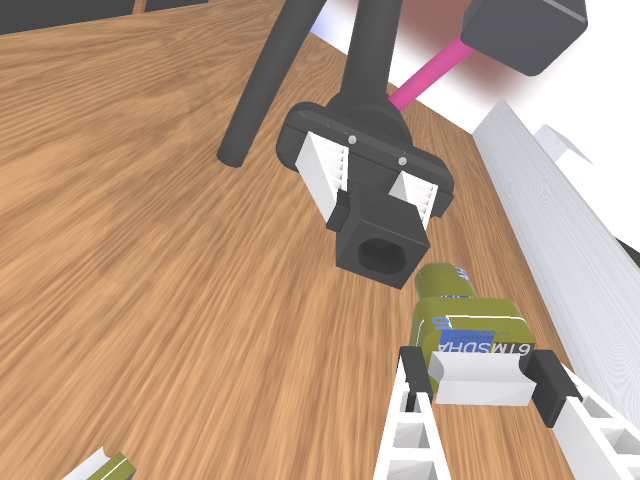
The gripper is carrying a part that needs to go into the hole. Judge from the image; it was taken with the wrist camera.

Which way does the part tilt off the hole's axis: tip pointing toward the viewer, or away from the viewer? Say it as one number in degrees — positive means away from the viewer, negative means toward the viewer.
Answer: +1.3
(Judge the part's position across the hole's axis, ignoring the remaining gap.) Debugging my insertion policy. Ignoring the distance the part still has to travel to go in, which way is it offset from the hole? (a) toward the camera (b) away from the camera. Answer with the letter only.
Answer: b
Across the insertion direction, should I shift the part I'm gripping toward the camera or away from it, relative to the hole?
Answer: I should shift it toward the camera.
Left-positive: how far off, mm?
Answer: -20.9 mm
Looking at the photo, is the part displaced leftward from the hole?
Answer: No
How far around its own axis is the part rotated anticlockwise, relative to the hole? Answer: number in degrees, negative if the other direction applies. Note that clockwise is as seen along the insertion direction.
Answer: +22.1
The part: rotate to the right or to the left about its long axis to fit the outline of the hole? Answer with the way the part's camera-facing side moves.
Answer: right
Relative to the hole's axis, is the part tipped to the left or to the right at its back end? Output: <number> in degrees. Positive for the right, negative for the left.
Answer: +1.4
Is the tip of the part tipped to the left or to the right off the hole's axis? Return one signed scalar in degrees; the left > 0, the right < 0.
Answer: +1.4
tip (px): (438, 275)
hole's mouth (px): (381, 257)
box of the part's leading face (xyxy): [417, 262, 459, 287]
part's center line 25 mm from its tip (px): (453, 313)
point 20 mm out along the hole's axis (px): (386, 286)
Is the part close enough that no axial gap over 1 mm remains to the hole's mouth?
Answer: yes
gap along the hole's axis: 0.7 mm
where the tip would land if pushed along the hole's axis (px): (438, 274)
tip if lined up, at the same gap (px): (382, 258)
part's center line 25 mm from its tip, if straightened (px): (452, 315)
